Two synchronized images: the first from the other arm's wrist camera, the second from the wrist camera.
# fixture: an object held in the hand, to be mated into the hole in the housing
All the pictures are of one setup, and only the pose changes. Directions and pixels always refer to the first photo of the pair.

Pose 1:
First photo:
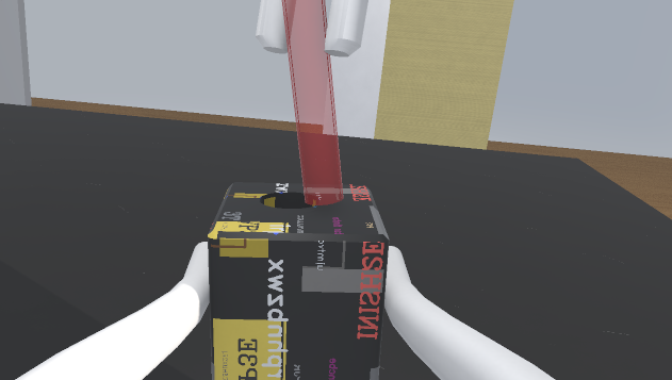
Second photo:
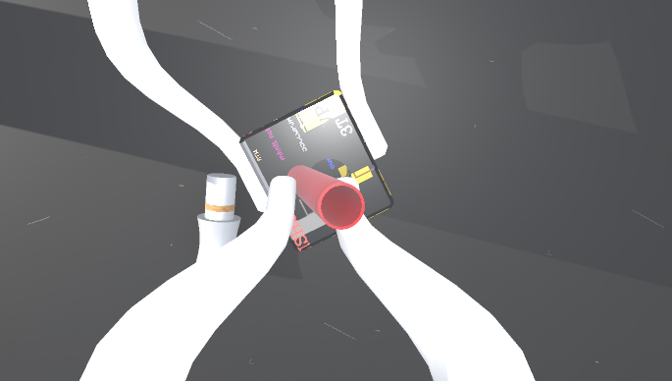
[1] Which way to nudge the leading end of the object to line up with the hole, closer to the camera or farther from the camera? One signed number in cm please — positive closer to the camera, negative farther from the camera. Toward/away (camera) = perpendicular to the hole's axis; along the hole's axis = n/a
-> -0.48

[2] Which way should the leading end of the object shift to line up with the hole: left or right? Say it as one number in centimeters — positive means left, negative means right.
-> 0.77

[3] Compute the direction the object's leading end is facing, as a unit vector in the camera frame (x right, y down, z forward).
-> [0.11, 0.93, 0.35]

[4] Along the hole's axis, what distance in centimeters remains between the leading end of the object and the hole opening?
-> 0.17 cm

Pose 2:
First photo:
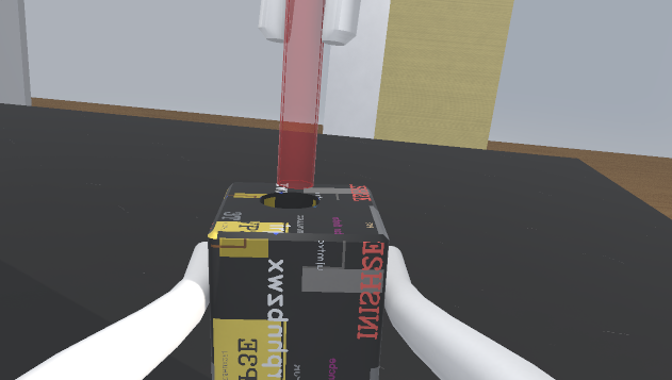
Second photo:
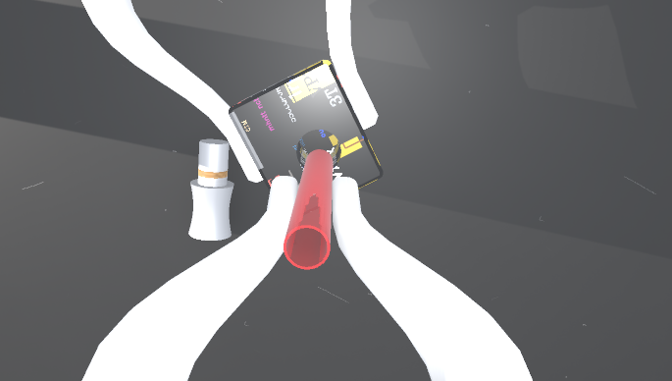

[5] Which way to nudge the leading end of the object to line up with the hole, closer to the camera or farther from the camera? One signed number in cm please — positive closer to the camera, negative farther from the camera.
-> 0.27

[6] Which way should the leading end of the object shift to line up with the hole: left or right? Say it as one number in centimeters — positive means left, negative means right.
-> 0.12

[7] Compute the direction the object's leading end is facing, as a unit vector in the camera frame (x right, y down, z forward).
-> [-0.06, 0.94, 0.35]

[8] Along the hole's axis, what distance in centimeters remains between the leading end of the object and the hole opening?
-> 0.30 cm

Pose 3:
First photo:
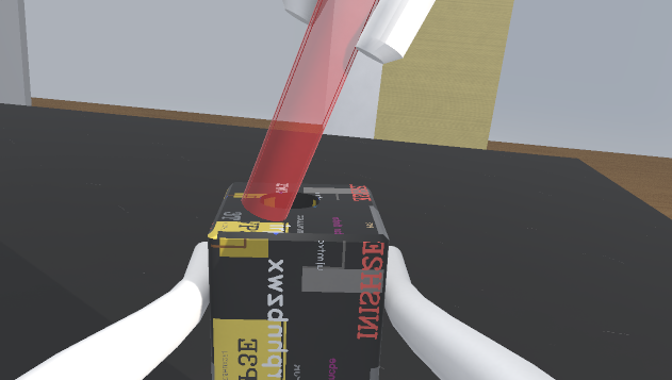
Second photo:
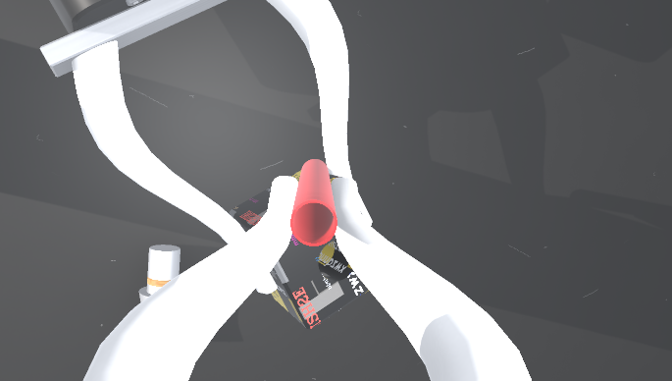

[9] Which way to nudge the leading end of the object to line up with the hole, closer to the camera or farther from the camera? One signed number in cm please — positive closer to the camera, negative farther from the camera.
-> -3.24

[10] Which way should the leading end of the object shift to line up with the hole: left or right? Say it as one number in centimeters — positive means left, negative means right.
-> -0.49

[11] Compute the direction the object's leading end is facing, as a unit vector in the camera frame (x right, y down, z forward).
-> [-0.37, 0.80, 0.47]

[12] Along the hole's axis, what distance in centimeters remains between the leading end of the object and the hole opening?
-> 0.76 cm

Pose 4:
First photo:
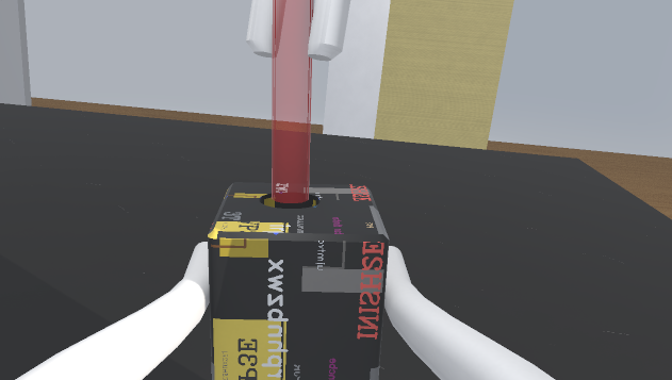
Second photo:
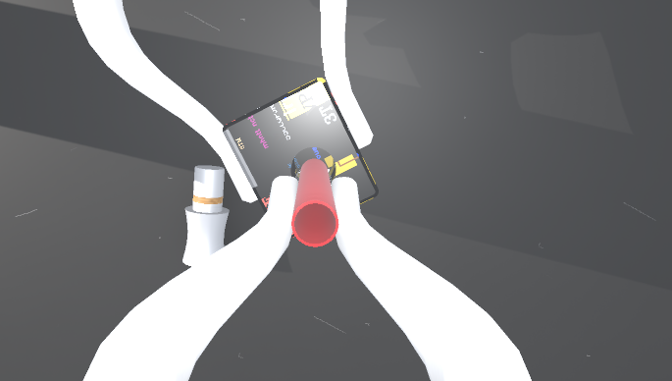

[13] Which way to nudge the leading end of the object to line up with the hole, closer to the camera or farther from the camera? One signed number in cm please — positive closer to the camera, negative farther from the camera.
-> 0.07

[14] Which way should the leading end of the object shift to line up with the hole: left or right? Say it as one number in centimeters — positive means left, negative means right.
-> 0.01

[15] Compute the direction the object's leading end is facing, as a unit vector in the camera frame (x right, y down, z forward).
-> [-0.02, 0.94, 0.35]

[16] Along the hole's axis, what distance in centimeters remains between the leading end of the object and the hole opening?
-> 0.02 cm
